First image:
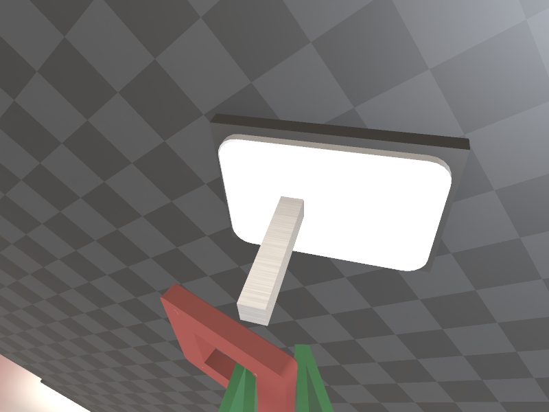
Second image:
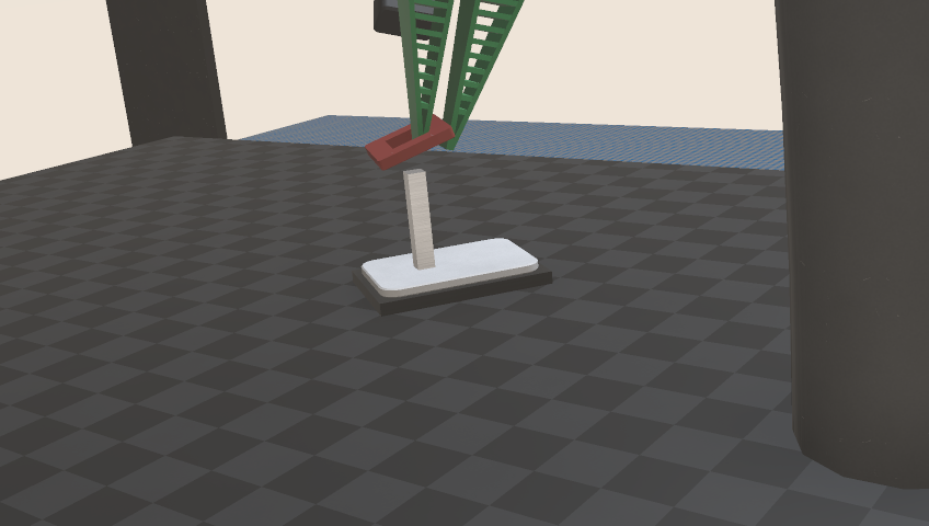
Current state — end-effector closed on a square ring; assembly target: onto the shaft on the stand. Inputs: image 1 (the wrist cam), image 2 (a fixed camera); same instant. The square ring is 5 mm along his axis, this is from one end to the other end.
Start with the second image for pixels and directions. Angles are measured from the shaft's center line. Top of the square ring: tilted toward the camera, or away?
Toward

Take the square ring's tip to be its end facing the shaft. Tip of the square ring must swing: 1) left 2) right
1

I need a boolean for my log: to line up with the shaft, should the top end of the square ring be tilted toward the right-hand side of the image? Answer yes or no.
yes

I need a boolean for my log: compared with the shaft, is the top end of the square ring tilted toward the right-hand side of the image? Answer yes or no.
no
